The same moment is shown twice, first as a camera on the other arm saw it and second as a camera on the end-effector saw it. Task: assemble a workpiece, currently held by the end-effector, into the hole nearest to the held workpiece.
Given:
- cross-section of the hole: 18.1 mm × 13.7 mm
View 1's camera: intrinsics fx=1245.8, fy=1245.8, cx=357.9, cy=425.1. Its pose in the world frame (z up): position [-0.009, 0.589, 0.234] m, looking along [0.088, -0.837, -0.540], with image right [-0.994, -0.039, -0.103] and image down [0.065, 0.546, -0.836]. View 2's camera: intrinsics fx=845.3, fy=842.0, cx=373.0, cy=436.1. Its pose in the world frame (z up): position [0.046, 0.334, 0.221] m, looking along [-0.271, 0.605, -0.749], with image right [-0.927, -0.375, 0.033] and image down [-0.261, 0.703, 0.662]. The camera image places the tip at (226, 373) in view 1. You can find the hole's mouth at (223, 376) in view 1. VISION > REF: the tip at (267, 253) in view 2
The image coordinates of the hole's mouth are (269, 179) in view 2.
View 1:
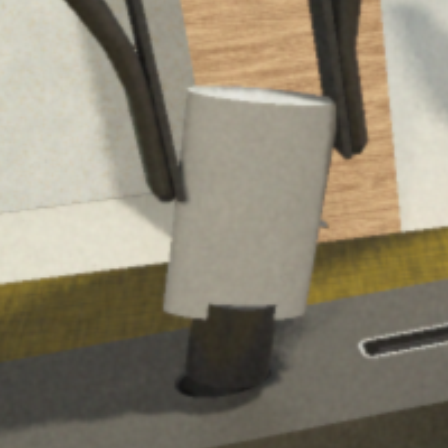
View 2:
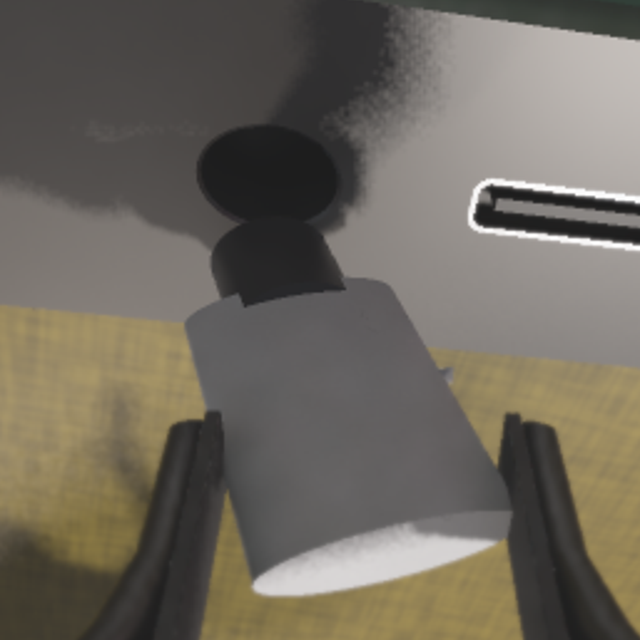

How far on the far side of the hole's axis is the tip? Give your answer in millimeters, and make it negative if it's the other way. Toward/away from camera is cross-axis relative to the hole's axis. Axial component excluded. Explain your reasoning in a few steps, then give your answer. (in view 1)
View 1: tip at (226, 373), hole at (223, 376)
View 2: tip at (267, 253), hole at (269, 179)
Let g be the gap along the axis, d the offset away from view 1's camera, and s the offset to the right in view 1
s ≈ 0.7 mm
In view 1 it looks 0.4 mm out along the axis: 0.87 g + 0.49 d = 0.4
In view 2 it looks 9.4 mm out along the axis: 0.42 g - 0.91 d - 0.04 s = 9.4
Solving: g = 5.0 mm, d = -8.1 mm
Answer: -8.1
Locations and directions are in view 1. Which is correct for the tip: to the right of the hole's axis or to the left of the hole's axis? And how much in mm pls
0.7 mm right
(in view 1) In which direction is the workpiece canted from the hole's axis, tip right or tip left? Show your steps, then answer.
Tip at (226, 373)
50 mm back along its center line: (263, 112)
If it were straight, that would be at (178, 113)
The difference has a component of 84.5 px right
At about 6.05 px/mm, that's 84.5 / 6.05 = 14.0 mm
Its back end leans asin(14.0 / 50) = 16° that way, so its tip points left
Answer: Left
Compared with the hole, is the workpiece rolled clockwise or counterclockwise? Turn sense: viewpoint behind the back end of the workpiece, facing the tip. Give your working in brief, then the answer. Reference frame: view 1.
Across its tip, its midline runs from (187, 374) to (264, 373)
Matched to the hole, that would run from (186, 371) to (266, 375)
So it's rolled about 7° counterclockwise
Answer: Counterclockwise
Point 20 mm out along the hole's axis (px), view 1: (205, 284)
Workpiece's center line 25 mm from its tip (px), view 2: (316, 367)
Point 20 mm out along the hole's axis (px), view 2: (259, 255)
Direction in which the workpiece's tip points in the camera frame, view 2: [-0.31, -0.67, 0.68]
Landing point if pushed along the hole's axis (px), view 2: (270, 235)
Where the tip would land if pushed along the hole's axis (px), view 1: (231, 396)
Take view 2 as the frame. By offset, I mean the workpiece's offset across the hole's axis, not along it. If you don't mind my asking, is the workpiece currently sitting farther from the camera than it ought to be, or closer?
farther
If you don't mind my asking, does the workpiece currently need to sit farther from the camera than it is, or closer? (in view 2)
closer
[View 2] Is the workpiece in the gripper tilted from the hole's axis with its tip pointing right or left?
Left
